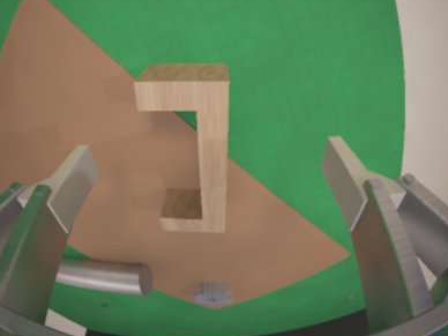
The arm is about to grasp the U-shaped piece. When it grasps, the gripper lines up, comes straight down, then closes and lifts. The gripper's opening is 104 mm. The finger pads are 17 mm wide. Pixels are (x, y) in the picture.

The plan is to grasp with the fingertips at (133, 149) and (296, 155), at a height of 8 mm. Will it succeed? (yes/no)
yes
